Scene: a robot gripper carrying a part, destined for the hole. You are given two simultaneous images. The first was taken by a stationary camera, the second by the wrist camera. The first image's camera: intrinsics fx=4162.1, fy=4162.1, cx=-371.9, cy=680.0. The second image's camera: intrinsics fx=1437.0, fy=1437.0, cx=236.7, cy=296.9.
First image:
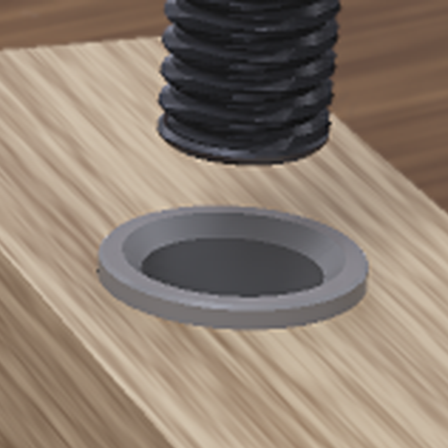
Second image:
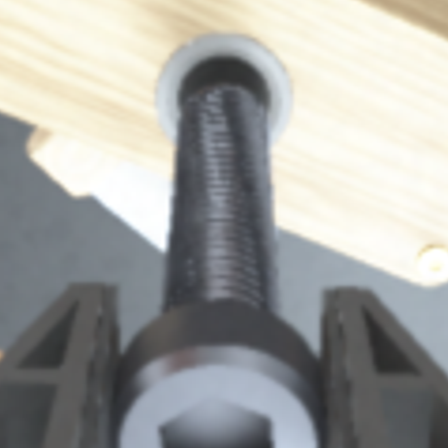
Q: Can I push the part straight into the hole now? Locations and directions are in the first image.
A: Yes. It's lined up and straight, so push it straight in.
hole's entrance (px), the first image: (233, 253)
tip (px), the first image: (242, 136)
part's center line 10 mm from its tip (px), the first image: (250, 30)
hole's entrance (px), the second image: (223, 102)
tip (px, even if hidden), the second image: (223, 127)
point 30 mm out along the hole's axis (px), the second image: (222, 171)
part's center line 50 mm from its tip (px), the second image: (221, 261)
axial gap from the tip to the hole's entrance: 11.3 mm
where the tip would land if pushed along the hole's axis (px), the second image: (223, 103)
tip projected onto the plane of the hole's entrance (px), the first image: (233, 253)
